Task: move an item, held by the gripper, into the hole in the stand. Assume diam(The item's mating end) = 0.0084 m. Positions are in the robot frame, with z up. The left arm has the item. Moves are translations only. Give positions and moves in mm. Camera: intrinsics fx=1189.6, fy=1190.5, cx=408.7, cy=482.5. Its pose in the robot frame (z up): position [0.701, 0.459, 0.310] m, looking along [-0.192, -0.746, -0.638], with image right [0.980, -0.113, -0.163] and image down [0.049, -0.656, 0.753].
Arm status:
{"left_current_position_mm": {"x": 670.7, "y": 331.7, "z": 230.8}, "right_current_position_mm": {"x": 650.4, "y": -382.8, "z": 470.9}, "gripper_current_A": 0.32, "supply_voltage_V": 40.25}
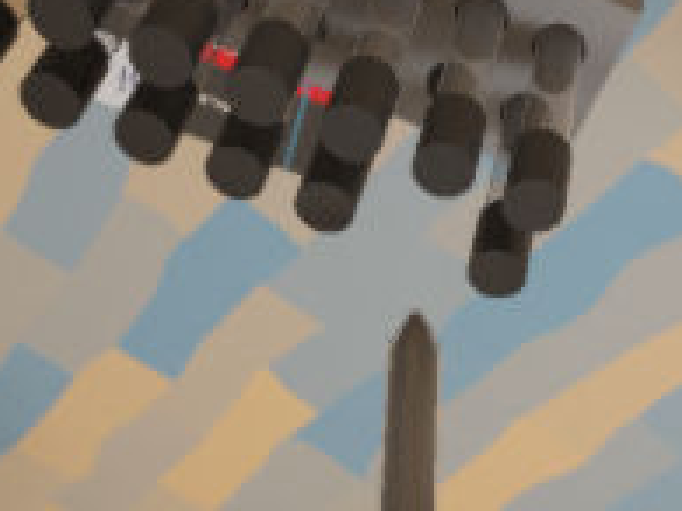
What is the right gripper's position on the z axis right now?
470.9 mm
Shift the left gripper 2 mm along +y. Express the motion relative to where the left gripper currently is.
{"x": 0.0, "y": 2.0, "z": 0.0}
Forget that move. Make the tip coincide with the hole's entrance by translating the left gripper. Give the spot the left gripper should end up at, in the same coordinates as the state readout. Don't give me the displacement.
{"x": 667.1, "y": 331.6, "z": 165.5}
